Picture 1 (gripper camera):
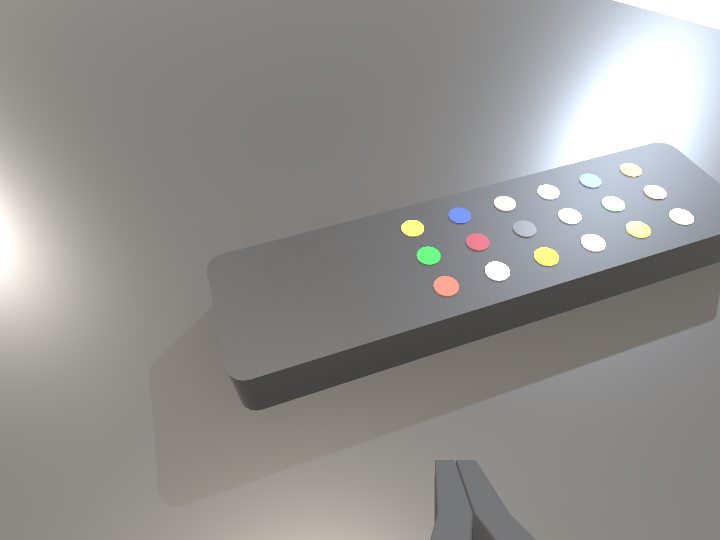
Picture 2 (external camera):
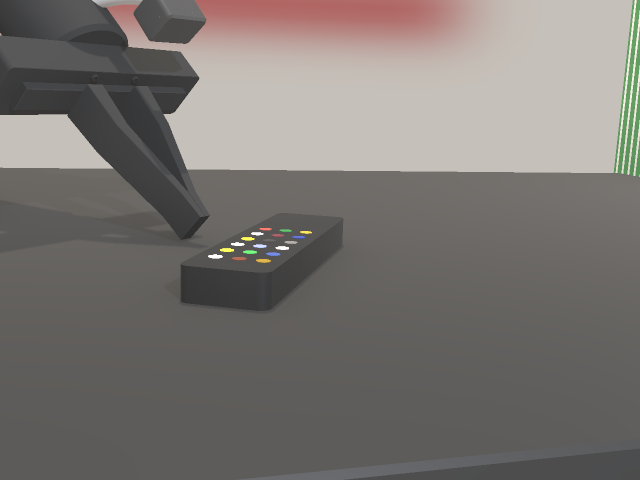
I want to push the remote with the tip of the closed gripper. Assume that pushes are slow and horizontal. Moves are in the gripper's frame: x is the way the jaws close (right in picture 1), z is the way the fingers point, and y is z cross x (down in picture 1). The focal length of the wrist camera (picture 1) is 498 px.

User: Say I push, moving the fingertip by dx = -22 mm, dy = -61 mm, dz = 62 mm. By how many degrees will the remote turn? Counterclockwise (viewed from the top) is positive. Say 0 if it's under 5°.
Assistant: -32

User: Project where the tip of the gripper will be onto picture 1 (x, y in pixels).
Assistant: (358, 226)

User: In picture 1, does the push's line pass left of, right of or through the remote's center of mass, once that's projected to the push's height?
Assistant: Left of it
